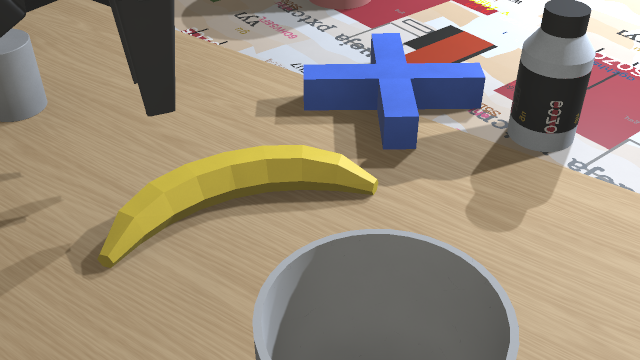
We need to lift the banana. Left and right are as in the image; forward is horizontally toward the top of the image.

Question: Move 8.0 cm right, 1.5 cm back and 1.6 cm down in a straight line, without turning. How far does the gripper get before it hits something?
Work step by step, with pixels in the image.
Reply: Path of the gripper's tip: (153, 95) to (284, 130)
Height above the table: 5.7 cm to 4.1 cm
Nothing is in the way.
Answer: All the way
